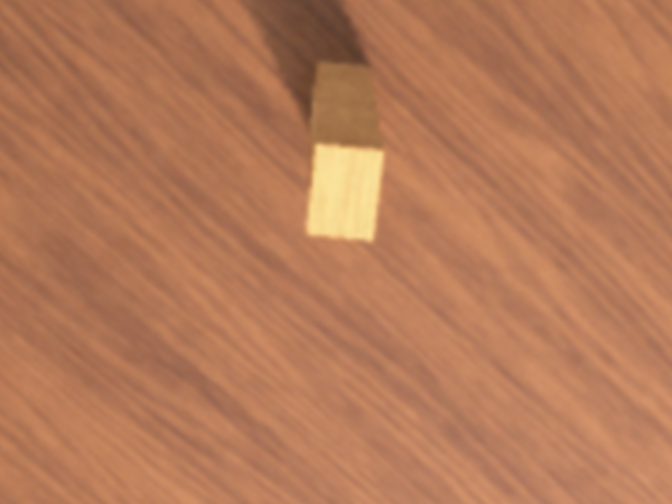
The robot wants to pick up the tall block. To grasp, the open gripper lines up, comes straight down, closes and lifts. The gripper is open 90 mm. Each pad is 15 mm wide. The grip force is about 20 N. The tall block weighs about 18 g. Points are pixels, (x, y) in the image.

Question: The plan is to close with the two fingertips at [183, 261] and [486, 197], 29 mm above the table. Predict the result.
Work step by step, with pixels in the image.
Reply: Way in: clear.
Between the pads: nothing. They close 8 mm to the side of it.
Answer: The fingers miss it, and close on air.
